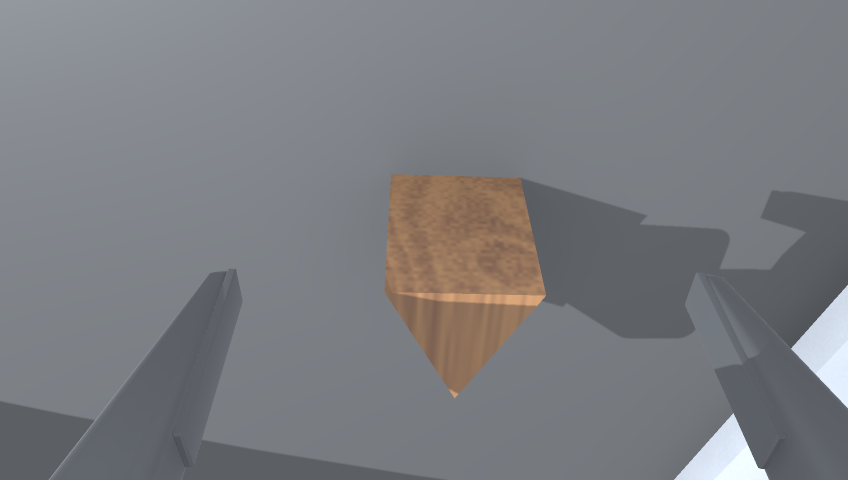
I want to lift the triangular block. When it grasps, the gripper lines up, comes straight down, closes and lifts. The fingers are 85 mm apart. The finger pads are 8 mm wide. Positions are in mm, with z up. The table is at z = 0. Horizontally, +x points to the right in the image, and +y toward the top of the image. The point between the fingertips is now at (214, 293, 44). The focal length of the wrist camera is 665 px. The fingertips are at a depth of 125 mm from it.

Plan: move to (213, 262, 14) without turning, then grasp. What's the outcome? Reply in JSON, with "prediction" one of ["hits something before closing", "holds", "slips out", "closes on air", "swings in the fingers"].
{"prediction": "holds"}

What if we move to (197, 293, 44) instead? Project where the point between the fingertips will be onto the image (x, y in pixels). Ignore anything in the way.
(372, 286)

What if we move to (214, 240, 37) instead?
(455, 422)

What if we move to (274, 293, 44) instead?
(781, 284)

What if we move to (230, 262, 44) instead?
(533, 390)

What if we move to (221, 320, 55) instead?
(522, 203)

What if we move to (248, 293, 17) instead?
(611, 203)

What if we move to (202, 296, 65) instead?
(396, 360)
